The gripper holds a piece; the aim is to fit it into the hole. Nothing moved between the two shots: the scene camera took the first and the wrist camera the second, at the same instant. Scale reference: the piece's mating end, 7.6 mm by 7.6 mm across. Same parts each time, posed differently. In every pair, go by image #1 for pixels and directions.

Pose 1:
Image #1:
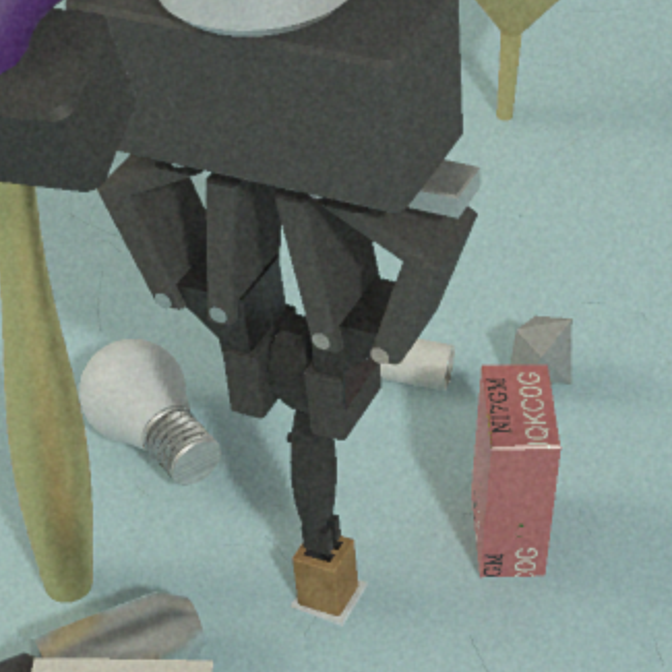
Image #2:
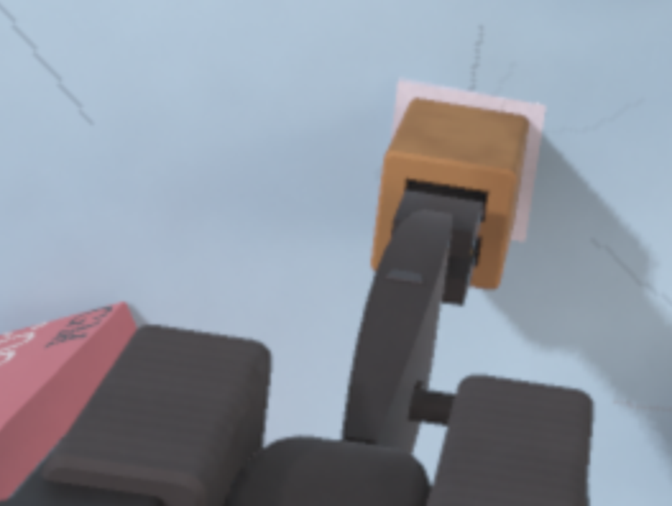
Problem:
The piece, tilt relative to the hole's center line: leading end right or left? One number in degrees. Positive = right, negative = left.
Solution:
0
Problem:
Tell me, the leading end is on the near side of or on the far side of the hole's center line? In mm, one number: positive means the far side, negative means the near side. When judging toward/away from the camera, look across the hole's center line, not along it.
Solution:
0.0
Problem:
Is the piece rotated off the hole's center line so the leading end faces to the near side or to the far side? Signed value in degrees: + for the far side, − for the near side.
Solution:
0
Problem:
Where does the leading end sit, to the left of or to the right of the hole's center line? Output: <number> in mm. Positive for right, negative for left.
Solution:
0.0
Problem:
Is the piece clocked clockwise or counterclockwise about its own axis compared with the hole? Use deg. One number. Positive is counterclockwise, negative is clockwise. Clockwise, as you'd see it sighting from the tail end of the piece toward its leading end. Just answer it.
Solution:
0
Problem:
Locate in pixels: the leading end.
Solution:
[322, 542]
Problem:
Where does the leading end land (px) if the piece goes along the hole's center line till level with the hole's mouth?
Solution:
[323, 548]
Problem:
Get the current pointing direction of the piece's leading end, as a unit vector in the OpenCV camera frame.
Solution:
[0.03, 0.78, 0.63]

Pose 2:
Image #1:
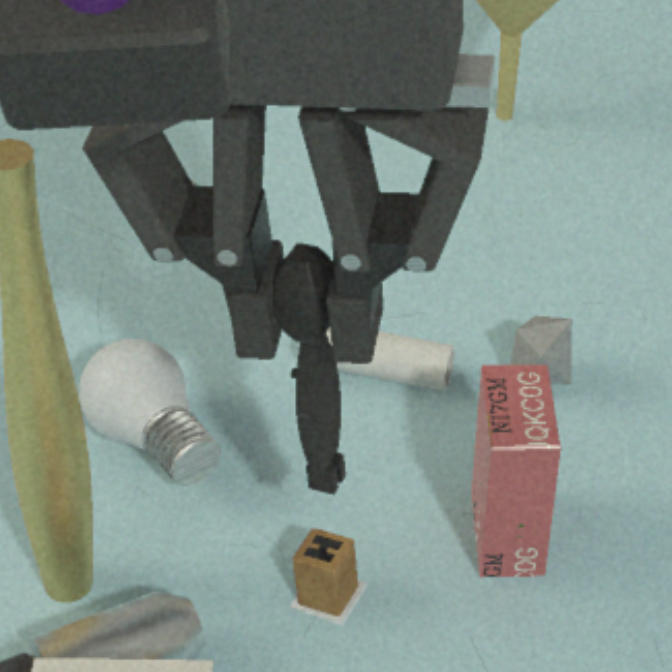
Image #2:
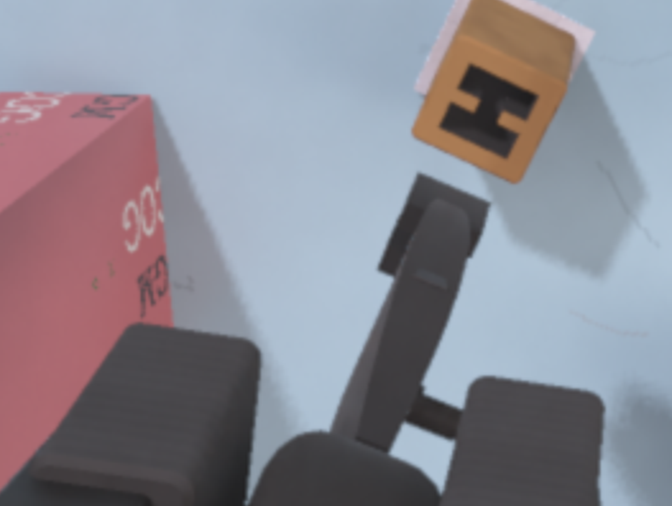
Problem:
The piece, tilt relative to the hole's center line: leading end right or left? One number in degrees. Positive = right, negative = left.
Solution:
0
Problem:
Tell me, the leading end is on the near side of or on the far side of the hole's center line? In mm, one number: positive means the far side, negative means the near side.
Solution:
3.8
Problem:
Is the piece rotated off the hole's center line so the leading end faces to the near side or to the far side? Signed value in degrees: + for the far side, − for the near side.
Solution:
0
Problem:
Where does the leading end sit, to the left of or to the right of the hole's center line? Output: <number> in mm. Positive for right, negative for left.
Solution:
3.1
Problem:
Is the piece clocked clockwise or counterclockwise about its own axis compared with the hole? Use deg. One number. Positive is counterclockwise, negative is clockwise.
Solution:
2
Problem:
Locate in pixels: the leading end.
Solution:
[327, 483]
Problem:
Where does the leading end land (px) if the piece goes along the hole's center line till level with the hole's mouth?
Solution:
[333, 537]
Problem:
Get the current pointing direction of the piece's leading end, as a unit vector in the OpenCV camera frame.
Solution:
[0.03, 0.78, 0.63]

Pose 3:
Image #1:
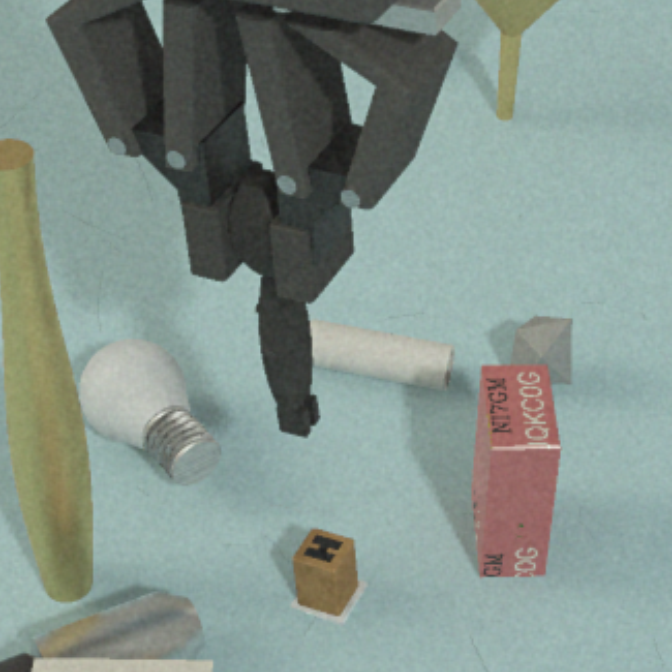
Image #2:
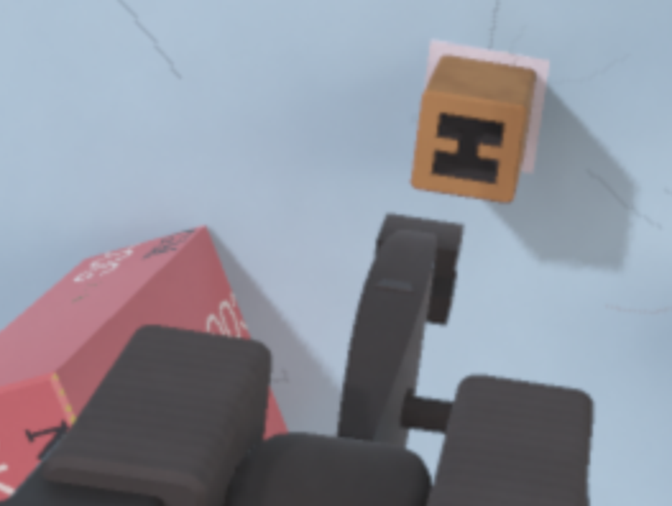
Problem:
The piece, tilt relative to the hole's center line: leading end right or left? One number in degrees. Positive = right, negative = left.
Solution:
2
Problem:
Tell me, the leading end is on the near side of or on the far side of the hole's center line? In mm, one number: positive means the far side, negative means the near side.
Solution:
-3.8
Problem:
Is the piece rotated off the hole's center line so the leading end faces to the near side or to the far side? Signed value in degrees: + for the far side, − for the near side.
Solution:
1
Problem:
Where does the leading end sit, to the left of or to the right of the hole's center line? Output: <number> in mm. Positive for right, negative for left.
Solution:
-2.2
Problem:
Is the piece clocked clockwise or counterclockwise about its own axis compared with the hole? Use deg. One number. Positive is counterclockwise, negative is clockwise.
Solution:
0
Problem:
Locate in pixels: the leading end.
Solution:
[300, 425]
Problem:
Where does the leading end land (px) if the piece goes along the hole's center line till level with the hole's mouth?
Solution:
[316, 559]
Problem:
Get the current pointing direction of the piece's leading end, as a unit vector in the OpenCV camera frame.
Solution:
[0.06, 0.76, 0.64]

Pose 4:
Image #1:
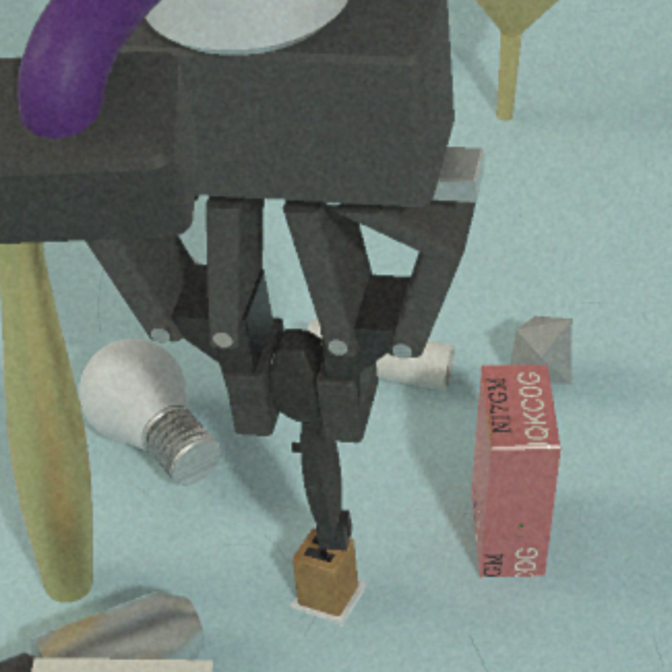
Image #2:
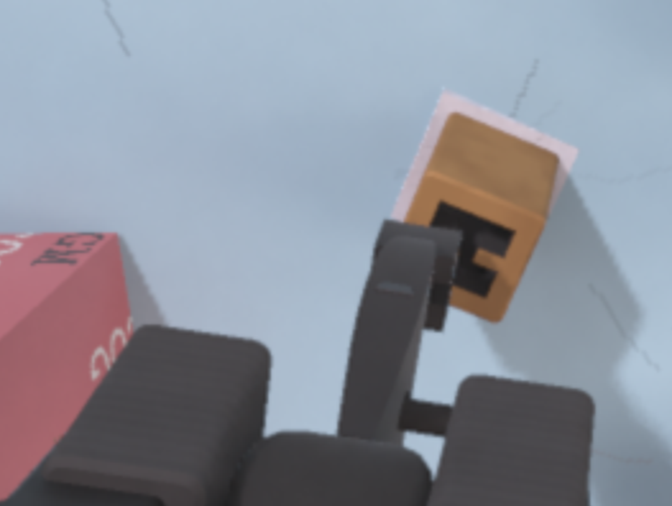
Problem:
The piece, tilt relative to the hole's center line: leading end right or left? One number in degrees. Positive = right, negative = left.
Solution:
4
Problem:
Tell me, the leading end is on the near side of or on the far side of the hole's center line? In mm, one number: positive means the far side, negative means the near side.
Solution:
-1.0
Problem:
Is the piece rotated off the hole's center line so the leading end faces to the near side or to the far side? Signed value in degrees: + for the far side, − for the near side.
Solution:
5
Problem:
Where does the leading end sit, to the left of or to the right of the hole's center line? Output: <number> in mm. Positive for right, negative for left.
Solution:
3.8
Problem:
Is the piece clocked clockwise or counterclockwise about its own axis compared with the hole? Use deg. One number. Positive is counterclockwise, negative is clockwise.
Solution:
13
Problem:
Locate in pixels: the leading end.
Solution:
[336, 539]
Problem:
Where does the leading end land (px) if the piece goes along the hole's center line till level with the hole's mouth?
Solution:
[337, 549]
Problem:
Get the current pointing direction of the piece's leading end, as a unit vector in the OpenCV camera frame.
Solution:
[0.09, 0.71, 0.70]

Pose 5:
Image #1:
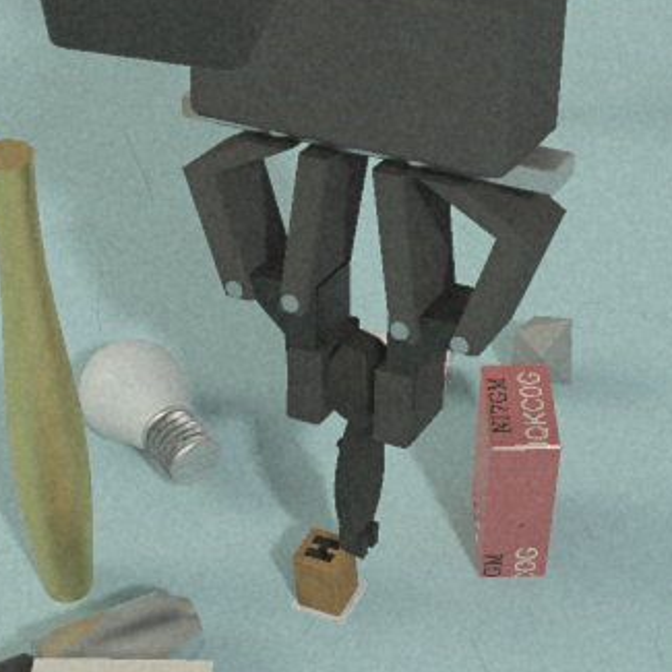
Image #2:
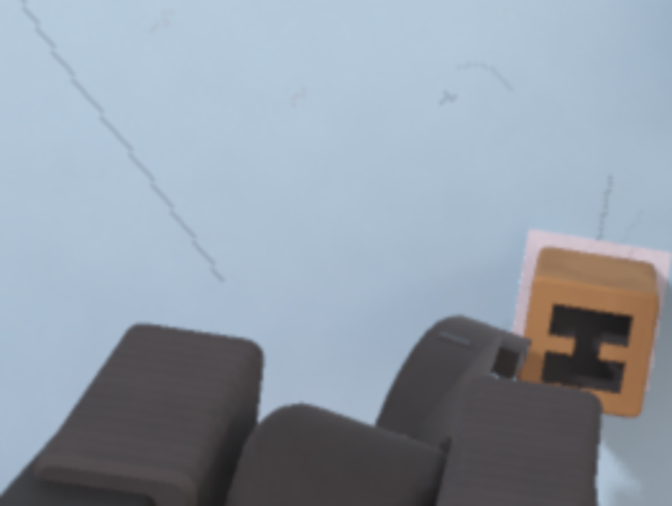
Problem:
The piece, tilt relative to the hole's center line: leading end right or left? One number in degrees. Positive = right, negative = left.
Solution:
-4
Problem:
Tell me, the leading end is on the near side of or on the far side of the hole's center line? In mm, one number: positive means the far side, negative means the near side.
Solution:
-3.0
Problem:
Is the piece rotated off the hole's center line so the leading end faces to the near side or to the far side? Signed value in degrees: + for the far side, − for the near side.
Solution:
5
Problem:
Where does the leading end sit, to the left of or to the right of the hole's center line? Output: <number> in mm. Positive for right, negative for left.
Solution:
9.6
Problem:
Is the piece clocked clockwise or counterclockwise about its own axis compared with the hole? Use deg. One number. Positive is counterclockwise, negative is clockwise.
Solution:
-9
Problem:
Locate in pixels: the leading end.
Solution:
[358, 545]
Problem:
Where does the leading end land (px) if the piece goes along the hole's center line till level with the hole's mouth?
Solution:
[359, 552]
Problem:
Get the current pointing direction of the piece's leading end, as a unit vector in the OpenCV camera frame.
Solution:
[-0.05, 0.73, 0.68]

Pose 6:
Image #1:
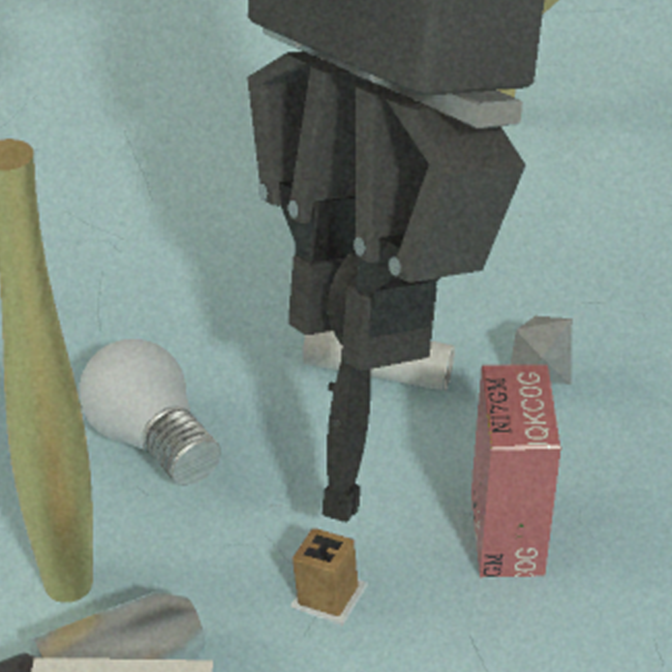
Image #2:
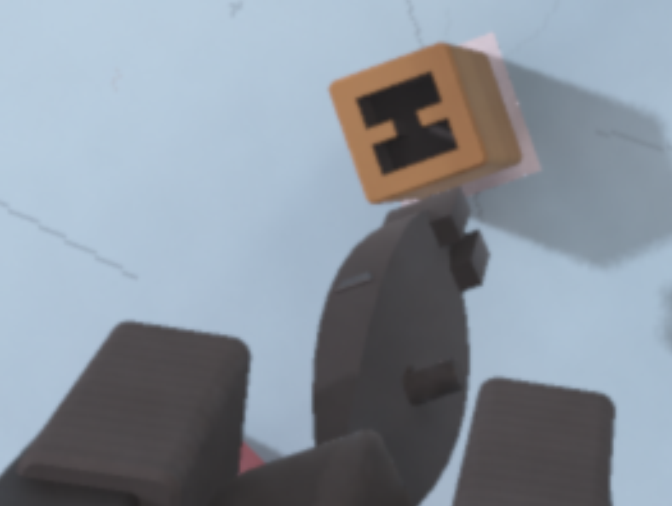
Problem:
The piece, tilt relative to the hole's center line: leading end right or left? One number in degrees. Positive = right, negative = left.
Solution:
-10
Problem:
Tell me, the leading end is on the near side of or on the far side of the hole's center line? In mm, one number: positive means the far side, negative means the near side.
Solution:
9.7
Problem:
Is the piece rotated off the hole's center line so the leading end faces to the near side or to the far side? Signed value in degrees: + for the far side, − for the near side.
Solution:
-17
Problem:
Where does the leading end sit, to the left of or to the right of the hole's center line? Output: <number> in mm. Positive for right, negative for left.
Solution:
5.6
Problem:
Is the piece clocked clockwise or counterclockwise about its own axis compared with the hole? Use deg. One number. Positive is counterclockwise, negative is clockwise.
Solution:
0
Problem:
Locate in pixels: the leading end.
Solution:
[340, 514]
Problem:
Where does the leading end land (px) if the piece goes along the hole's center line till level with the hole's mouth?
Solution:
[340, 520]
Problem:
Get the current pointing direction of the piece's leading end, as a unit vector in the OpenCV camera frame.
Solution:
[-0.11, 0.93, 0.36]
